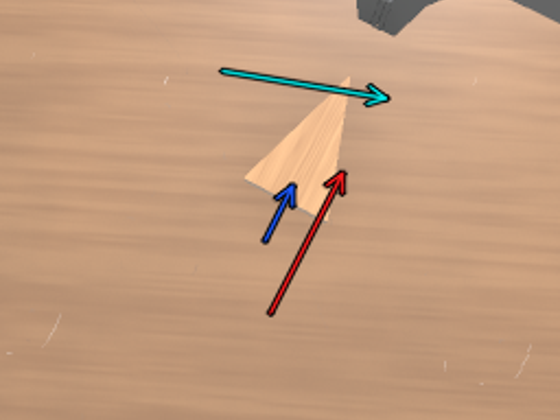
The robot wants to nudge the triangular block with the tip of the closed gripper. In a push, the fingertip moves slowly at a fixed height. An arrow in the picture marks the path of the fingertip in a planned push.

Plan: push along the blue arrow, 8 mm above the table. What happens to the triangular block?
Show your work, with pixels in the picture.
The push goes from (265, 240) to (292, 186).
In the picture, it goes mostly up.
The center of mass is at (306, 159).
The push's line passes through the center of mass.
Pushing up, through the center of mass, slides it with almost no turn.
Answer: It slides along with almost no turn.
